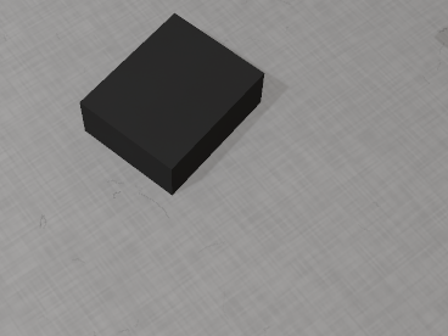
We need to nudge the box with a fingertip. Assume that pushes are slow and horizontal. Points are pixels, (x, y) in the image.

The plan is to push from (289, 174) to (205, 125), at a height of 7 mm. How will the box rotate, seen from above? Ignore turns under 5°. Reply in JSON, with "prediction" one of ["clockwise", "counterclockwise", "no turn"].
{"prediction": "no turn"}

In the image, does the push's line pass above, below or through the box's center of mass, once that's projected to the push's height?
Through it

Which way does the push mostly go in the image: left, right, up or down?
left
